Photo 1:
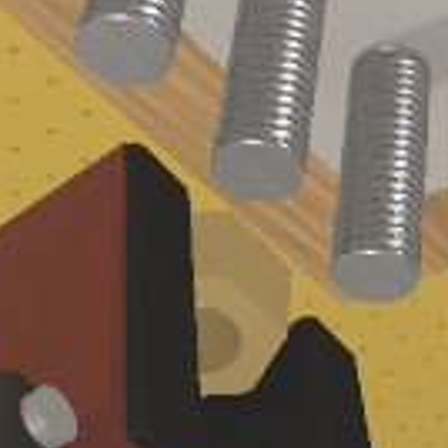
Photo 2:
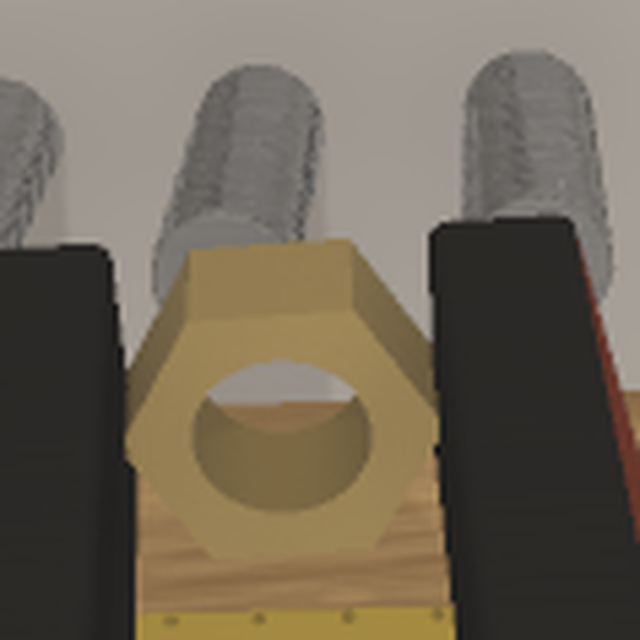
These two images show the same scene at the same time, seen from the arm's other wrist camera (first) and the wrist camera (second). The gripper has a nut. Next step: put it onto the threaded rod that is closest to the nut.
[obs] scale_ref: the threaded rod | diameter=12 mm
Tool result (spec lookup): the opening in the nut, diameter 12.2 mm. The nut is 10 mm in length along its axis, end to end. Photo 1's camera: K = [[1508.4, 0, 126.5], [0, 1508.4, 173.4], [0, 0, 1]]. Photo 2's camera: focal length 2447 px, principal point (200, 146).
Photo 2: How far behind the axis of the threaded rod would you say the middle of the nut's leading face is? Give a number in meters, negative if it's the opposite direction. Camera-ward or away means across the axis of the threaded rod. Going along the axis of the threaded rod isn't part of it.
-0.0031
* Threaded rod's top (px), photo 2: (222, 281)
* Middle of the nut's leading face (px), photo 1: (194, 271)
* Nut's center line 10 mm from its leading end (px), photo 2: (281, 436)
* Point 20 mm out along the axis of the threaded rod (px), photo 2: (197, 391)
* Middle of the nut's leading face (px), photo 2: (280, 359)
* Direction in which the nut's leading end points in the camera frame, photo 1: [0.12, -0.67, 0.73]
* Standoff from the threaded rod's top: 0.0185 m
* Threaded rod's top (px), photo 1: (256, 173)
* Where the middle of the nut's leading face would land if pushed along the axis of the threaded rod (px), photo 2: (297, 260)
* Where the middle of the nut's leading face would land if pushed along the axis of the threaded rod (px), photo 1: (216, 150)
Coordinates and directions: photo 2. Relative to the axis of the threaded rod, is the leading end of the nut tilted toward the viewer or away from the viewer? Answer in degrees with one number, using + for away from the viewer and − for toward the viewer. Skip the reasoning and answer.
-6
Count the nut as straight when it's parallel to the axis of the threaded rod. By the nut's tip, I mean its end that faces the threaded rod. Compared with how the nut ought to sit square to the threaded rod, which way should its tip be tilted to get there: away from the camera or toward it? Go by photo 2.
Away from the camera
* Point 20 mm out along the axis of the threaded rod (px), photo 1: (236, 305)
